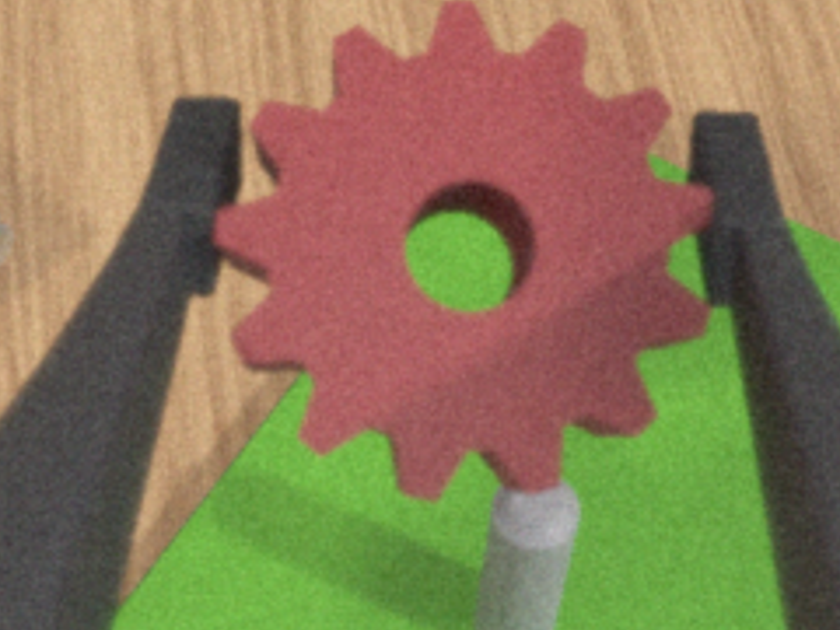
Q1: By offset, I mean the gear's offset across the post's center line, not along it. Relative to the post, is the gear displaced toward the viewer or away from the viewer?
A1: Toward the viewer
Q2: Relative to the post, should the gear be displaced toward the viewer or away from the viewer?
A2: Away from the viewer
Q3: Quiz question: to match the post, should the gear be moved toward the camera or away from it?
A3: Away from it
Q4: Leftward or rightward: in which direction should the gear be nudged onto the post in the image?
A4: Rightward
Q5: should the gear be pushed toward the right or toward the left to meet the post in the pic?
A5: toward the right
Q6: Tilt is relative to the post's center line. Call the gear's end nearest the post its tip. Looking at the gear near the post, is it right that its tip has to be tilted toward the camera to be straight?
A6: Yes
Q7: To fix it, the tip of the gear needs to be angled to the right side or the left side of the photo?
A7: It needs to be angled to the right side.
